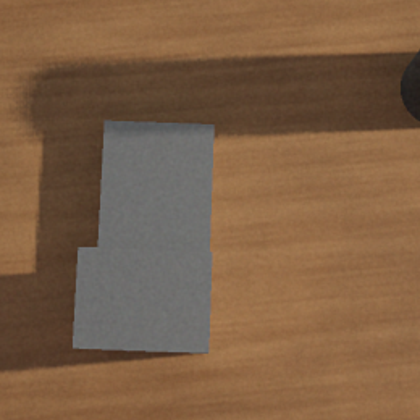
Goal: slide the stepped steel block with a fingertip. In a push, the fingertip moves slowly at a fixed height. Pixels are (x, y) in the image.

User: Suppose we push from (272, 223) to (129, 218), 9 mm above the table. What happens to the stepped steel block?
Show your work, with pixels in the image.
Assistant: In the image, it goes mostly left.
The center of mass is at (150, 277). Projected to the push's height, it's at (152, 281).
The push's line passes above the center of mass.
Pushing left, above the center of mass, turns it counterclockwise.
Answer: It slides, and turns counterclockwise by about 40° (seen from above).
